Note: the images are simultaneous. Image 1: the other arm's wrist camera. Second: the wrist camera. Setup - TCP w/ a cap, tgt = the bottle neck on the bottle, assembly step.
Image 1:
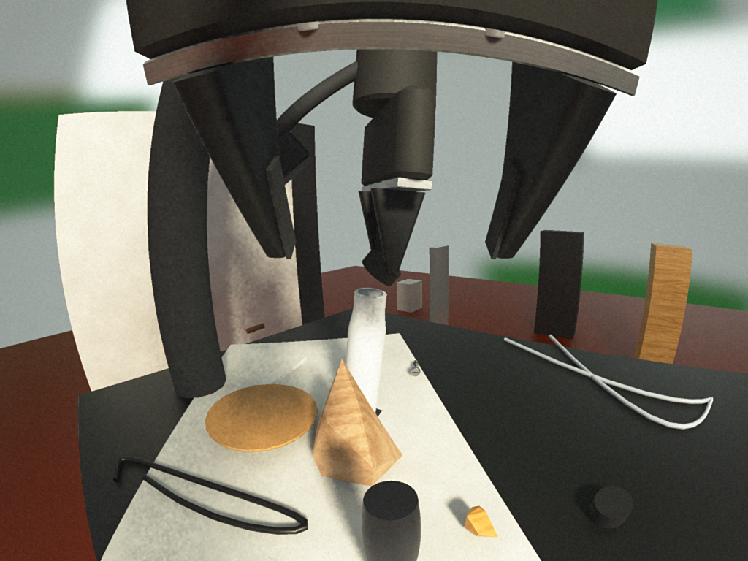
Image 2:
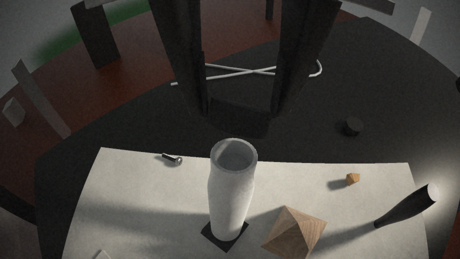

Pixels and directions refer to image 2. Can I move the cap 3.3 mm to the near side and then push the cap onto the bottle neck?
No. Swing the cap's back end 9 deg left and 33 deg to the near side, pivoting on its leading end. Then make that move, and push it straight on.
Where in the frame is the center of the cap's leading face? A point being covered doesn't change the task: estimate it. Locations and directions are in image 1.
(376,272)
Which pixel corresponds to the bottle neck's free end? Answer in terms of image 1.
(370,292)
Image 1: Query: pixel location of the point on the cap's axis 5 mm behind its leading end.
(380,268)
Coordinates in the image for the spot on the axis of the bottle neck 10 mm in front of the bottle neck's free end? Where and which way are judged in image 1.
(372,280)
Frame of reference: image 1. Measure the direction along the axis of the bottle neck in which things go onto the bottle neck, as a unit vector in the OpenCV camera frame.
[-0.10, 0.96, 0.25]
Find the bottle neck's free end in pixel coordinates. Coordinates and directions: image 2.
(234,154)
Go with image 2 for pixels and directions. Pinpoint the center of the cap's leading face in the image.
(236,128)
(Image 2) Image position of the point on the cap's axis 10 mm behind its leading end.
(241,108)
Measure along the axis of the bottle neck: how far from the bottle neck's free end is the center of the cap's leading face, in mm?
16.3 mm
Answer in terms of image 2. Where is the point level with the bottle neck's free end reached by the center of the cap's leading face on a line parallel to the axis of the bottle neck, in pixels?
(234,150)
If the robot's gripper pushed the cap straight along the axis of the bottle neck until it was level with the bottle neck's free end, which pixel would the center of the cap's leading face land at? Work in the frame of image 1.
(374,292)
